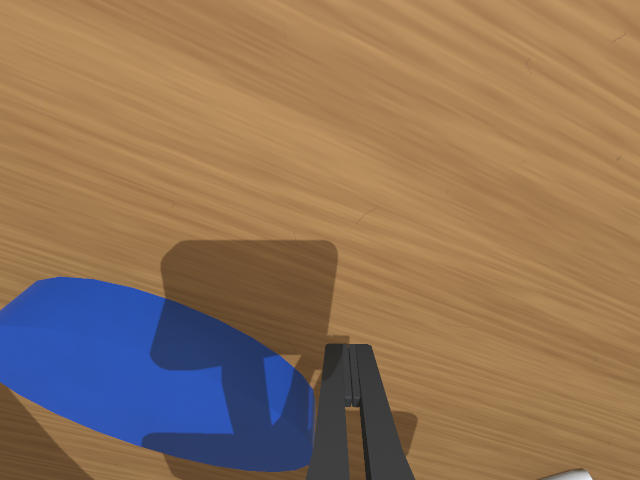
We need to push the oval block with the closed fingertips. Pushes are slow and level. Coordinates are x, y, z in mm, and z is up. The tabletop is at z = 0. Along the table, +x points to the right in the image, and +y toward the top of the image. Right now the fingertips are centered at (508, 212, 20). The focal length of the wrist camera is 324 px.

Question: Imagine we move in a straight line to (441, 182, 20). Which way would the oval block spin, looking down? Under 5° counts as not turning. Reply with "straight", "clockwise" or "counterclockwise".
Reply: straight

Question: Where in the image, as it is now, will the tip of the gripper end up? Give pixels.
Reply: (172, 398)

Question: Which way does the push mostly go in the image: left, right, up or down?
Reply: left
